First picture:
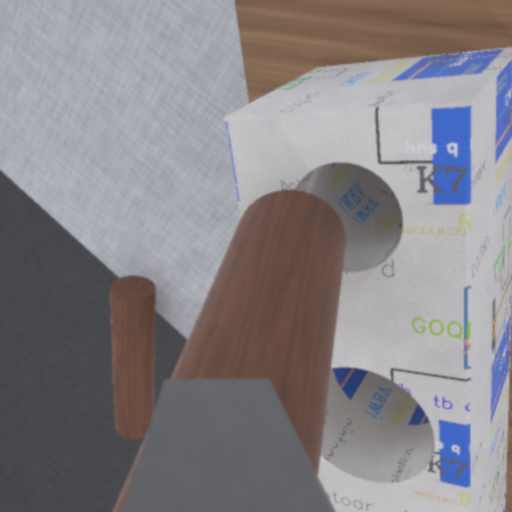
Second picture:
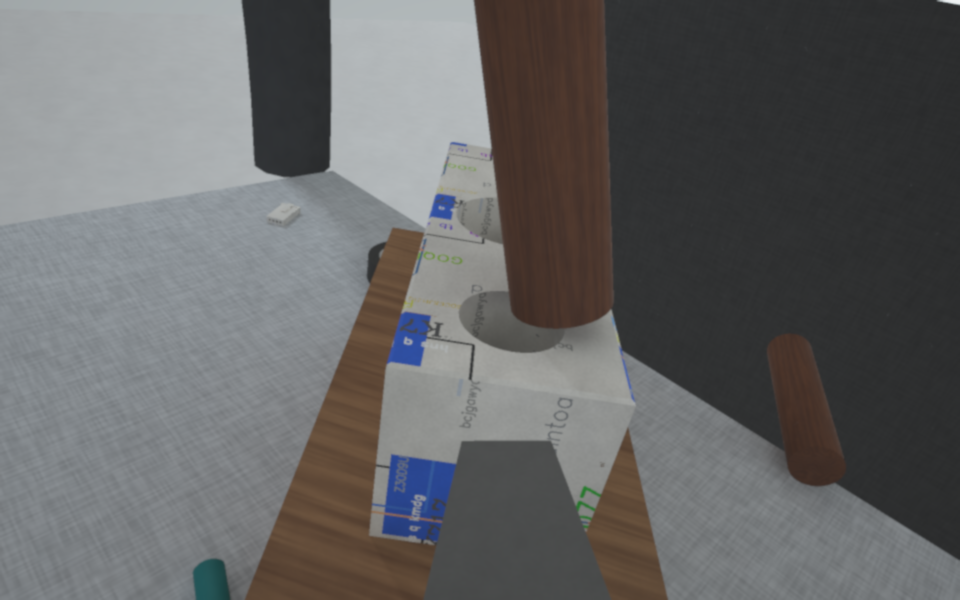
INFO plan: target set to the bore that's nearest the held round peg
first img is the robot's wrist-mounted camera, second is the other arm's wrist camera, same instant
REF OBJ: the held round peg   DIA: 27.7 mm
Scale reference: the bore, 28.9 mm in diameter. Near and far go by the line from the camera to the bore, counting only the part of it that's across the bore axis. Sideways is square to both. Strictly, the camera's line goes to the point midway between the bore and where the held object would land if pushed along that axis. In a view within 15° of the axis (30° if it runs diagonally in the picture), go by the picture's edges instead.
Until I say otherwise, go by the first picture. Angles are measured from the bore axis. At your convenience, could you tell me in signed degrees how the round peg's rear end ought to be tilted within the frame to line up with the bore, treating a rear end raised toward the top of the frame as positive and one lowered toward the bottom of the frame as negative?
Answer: +14°
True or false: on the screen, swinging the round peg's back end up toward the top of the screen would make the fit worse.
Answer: False
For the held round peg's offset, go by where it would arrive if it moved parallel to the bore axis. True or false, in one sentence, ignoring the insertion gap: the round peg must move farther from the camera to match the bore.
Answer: False, it must not move farther from the camera.
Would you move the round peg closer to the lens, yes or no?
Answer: Yes
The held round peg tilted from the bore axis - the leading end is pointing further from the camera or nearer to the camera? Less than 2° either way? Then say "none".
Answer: Further
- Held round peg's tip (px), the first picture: (290, 240)
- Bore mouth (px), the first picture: (344, 219)
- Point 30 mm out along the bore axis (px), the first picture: (294, 271)
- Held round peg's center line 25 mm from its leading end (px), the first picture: (276, 291)
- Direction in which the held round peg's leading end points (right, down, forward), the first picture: [0.25, -0.52, 0.81]
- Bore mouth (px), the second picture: (511, 319)
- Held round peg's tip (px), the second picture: (561, 302)
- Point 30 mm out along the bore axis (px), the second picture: (535, 218)
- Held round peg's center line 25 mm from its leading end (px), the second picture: (554, 215)
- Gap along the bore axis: 5.3 mm
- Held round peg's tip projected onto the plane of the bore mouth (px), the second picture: (556, 318)
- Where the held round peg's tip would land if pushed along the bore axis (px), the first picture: (298, 232)
